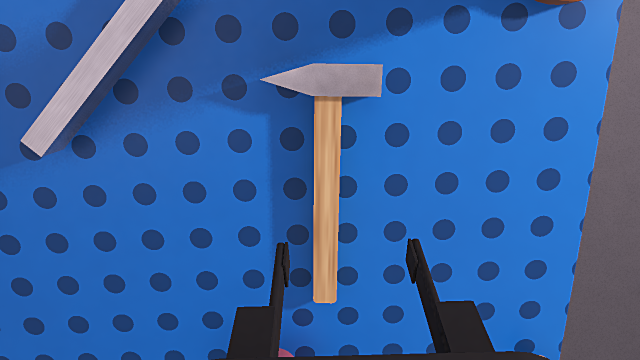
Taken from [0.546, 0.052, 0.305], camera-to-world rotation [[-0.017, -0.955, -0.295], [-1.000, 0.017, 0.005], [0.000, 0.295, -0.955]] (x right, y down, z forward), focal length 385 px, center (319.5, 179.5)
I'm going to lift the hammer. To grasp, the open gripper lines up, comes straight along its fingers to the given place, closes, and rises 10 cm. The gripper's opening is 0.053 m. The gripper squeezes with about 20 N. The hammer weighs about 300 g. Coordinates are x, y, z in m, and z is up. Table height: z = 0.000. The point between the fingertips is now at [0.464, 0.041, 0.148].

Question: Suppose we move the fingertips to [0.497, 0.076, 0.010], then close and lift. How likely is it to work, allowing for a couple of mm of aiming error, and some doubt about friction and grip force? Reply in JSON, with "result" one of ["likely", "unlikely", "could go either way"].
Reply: {"result": "unlikely"}

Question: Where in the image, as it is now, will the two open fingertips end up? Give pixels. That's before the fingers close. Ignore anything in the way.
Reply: [254, 129] and [323, 126]
